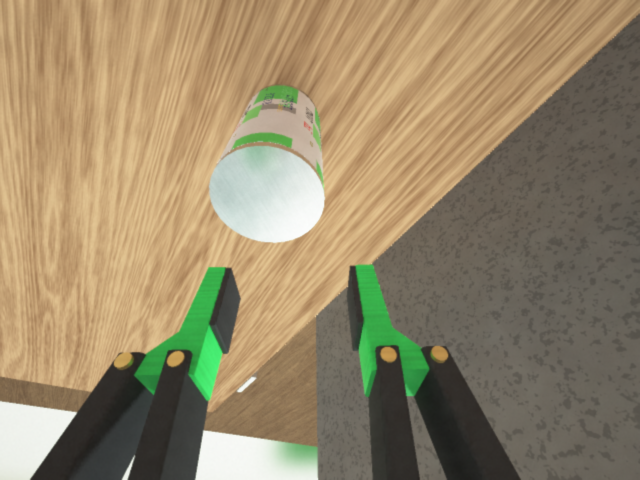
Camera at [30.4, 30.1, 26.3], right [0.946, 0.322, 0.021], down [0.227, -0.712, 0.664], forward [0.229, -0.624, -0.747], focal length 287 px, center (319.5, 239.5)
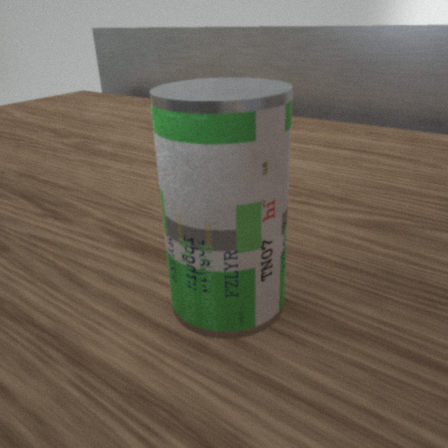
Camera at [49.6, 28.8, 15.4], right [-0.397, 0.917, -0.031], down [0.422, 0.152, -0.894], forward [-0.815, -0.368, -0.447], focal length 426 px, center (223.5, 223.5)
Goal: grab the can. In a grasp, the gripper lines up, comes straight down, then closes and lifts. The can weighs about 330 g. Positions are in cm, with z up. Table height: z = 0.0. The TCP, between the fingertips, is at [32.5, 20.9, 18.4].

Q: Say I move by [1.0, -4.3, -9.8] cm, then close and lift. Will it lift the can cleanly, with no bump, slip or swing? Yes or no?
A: No
